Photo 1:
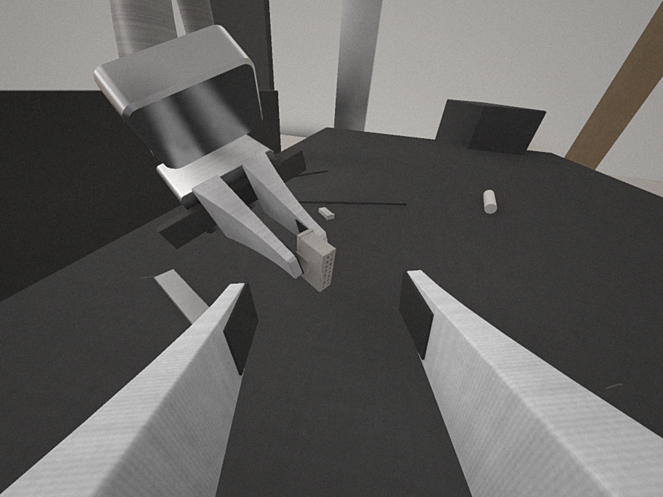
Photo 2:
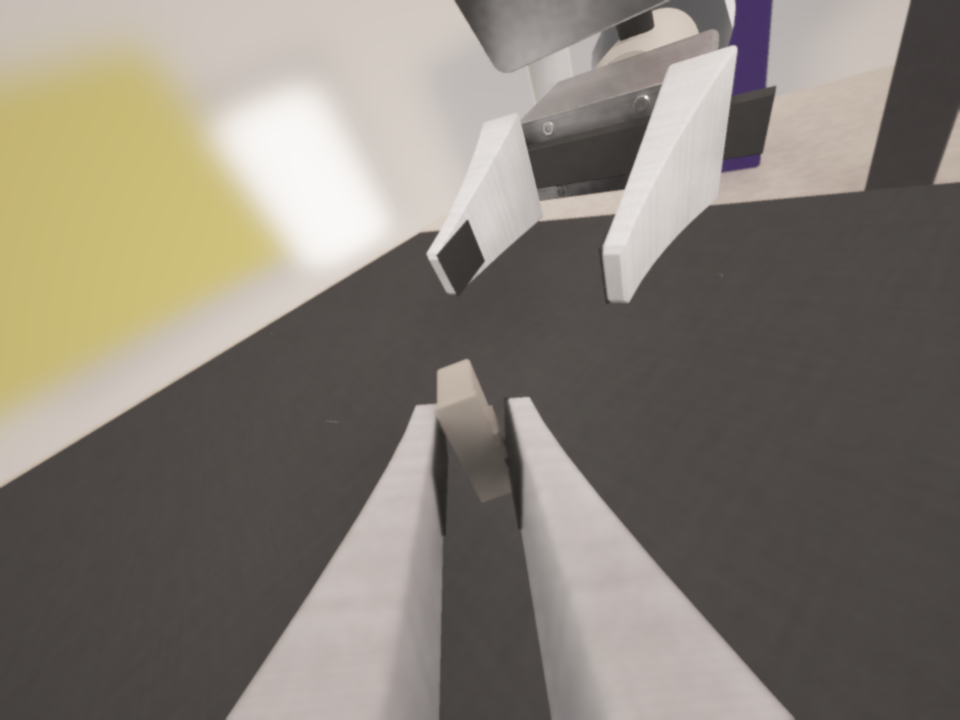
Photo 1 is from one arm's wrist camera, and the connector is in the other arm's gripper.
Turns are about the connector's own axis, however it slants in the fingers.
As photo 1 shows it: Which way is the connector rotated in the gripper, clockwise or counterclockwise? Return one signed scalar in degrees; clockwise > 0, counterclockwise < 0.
+17
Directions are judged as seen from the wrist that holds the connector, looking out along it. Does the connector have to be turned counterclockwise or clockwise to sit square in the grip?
Clockwise
